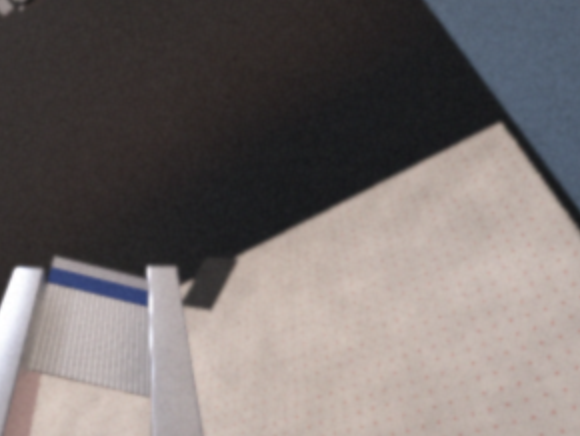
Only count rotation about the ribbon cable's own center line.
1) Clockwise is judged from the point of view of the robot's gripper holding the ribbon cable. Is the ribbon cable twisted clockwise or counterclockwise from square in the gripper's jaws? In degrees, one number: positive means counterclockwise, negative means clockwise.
-18
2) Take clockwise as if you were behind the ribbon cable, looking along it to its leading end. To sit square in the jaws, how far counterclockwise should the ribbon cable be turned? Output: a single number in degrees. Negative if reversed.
+18
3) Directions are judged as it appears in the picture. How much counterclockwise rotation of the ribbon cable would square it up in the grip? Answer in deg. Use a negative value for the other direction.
+18
